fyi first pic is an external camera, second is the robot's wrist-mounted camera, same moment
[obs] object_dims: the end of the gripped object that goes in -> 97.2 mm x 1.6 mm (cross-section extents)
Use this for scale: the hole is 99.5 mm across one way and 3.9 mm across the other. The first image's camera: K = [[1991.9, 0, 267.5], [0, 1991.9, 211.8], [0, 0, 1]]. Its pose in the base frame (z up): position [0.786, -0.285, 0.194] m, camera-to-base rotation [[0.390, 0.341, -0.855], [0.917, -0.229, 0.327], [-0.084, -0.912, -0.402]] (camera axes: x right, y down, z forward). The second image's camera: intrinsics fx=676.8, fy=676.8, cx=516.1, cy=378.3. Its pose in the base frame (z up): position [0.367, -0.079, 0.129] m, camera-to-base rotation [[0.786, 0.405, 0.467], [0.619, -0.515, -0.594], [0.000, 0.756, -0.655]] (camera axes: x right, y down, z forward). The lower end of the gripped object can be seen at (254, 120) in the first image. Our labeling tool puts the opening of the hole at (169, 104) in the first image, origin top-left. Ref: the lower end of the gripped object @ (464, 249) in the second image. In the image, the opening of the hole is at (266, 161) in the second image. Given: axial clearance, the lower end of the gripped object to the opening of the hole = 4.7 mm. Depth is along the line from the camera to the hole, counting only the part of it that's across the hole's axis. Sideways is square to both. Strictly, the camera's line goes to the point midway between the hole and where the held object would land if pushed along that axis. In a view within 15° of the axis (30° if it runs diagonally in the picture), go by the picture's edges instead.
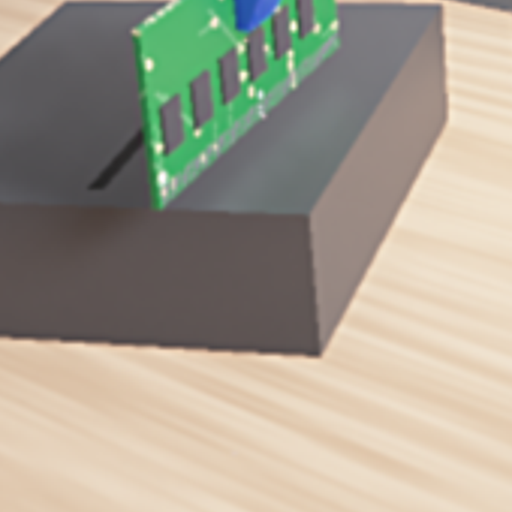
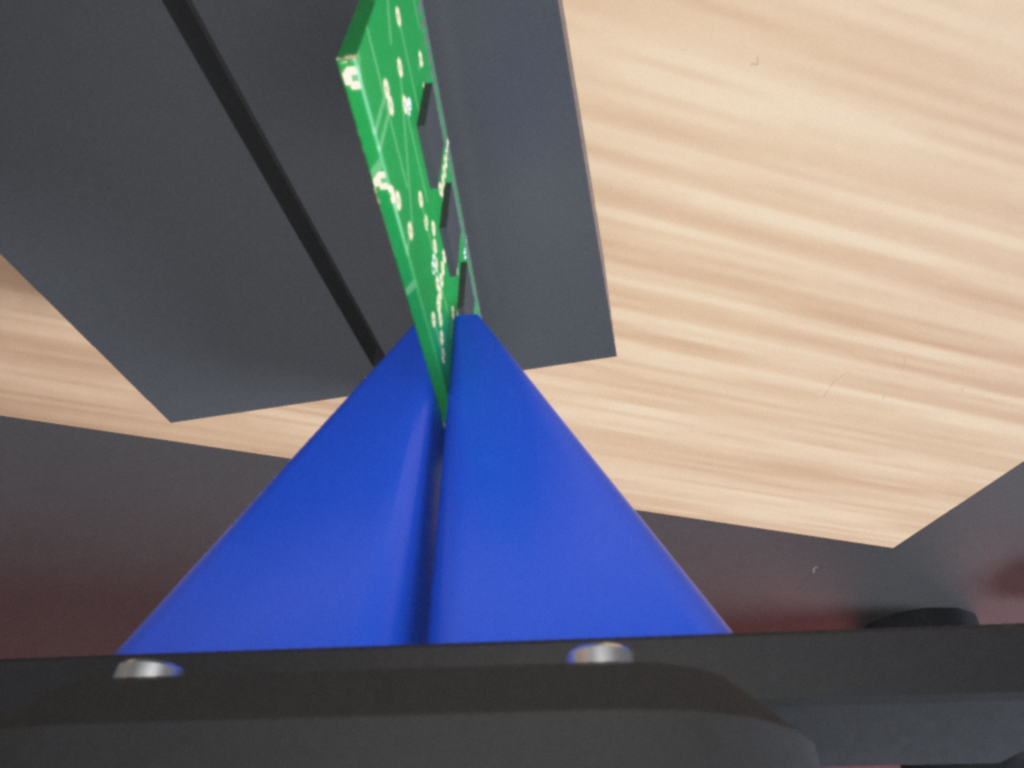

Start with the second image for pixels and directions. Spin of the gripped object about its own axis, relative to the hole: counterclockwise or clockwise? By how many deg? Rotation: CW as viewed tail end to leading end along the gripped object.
clockwise, 7 deg
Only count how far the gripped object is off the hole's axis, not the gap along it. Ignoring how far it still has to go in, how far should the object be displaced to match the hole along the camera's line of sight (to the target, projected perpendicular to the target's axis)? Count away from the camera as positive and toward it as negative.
-2.3 mm
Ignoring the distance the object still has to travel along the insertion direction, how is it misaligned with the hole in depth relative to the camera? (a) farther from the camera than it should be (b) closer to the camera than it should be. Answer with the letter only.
a
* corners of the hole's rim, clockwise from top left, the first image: (224, 34), (239, 34), (103, 189), (86, 189)
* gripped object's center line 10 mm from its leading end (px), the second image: (461, 289)
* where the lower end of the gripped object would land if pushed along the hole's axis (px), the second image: (465, 232)
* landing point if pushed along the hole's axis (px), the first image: (256, 140)
